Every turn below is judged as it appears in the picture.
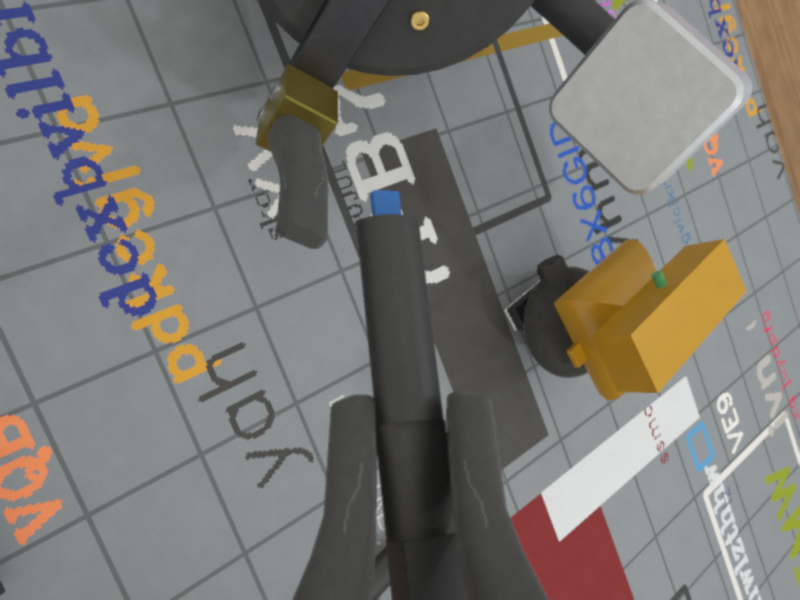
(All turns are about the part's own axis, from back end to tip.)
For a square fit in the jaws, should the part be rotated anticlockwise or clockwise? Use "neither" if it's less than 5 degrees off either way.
anticlockwise
